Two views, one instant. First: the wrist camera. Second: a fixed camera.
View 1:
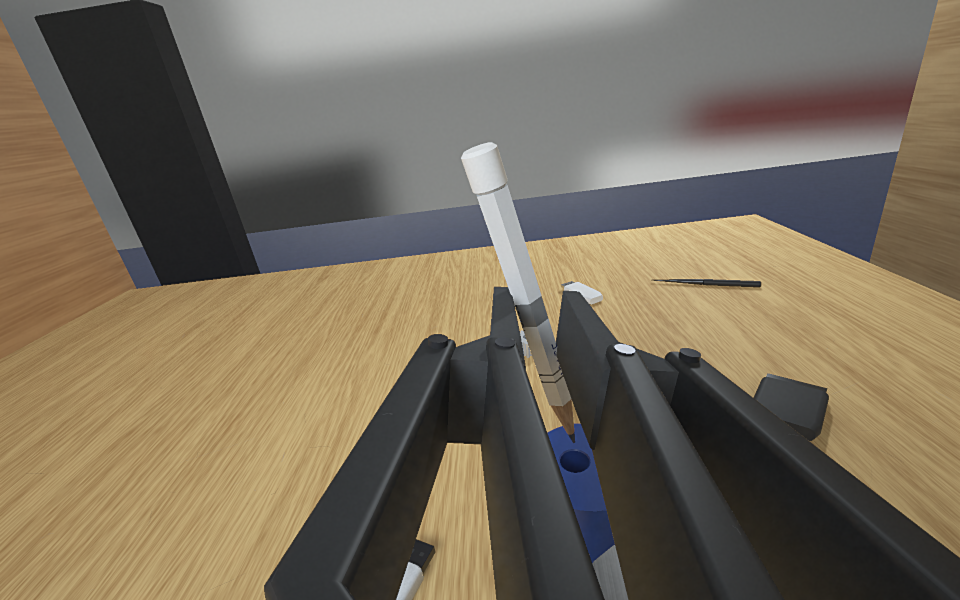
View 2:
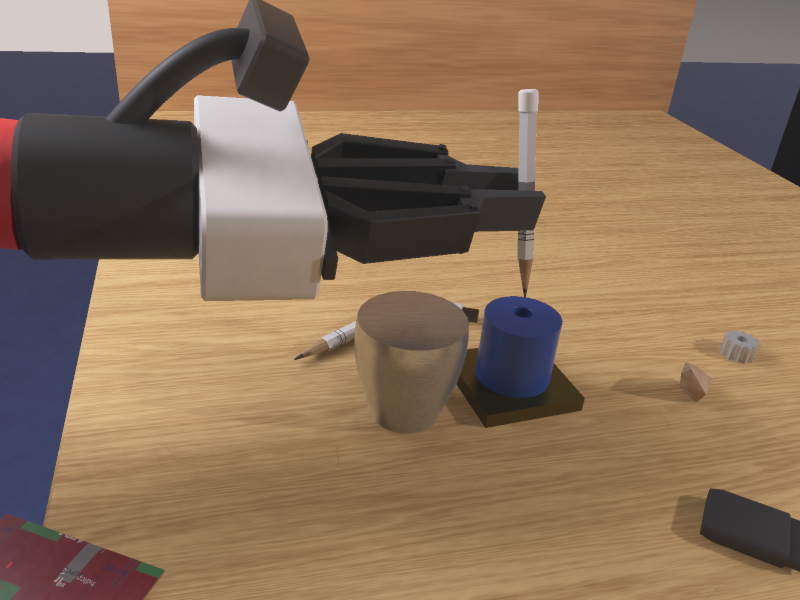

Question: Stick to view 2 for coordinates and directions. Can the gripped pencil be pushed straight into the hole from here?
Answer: Not yet. Tilt the gripped pencil's upper end 9° to the right and 8° nearer to the camera, pivoting on its bottom. Then push it straight in.
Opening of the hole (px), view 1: (574, 460)
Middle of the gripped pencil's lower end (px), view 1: (574, 442)
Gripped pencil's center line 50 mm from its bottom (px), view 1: (541, 343)
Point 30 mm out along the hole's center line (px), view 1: (571, 401)
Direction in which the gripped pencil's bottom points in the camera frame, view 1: [0.32, 0.83, 0.46]
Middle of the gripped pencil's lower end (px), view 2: (524, 297)
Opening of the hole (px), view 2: (522, 311)
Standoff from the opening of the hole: 10.1 mm
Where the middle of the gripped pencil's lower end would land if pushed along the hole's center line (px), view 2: (522, 312)
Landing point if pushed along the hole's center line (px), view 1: (574, 461)
